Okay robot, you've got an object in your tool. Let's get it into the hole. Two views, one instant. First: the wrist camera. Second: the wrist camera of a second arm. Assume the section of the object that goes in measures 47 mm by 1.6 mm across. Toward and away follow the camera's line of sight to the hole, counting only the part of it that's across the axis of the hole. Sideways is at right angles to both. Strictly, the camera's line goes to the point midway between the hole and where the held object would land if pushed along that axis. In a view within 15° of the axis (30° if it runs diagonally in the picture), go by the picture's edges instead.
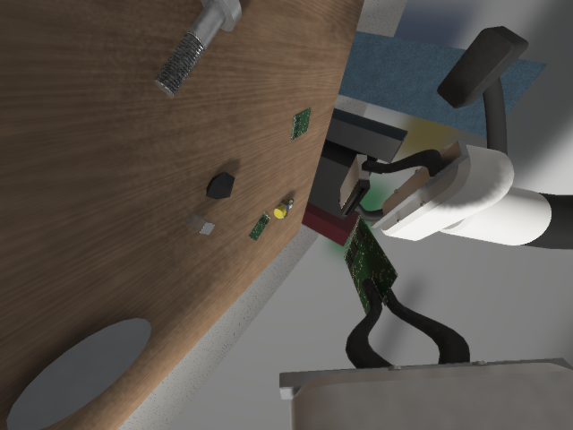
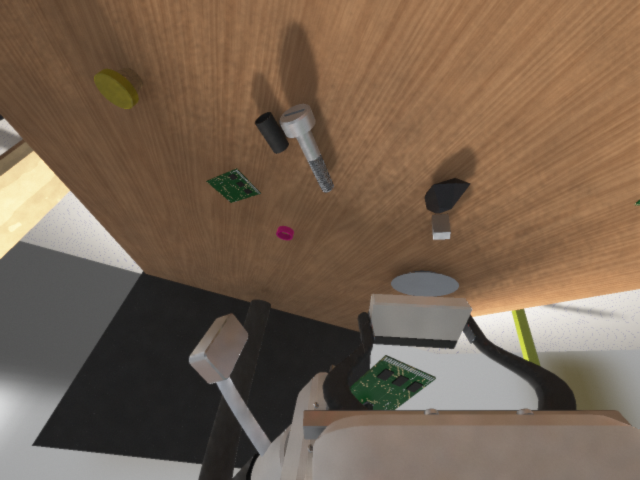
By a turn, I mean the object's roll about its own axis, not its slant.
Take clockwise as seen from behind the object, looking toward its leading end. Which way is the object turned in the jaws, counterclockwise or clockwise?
clockwise
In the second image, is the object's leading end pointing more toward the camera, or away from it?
toward
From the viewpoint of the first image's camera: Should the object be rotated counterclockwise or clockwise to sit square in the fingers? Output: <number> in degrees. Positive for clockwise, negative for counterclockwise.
-9.0
